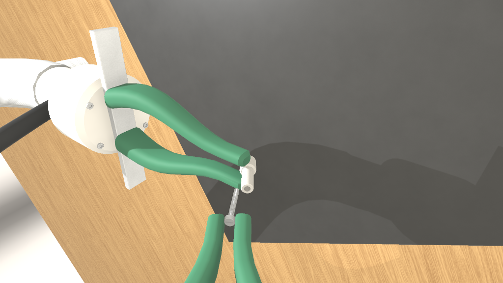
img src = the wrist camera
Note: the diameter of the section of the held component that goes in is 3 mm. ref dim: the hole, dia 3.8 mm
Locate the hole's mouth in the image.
(247,188)
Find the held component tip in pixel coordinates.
(236,190)
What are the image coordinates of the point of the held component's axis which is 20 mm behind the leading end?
(230,215)
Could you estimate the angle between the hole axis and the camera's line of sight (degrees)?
40°
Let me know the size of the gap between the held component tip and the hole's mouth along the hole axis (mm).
0.3 mm
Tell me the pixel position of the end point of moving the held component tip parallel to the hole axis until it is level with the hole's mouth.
(236,189)
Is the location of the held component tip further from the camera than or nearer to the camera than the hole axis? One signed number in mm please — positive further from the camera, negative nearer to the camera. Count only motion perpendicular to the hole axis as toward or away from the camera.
1.0
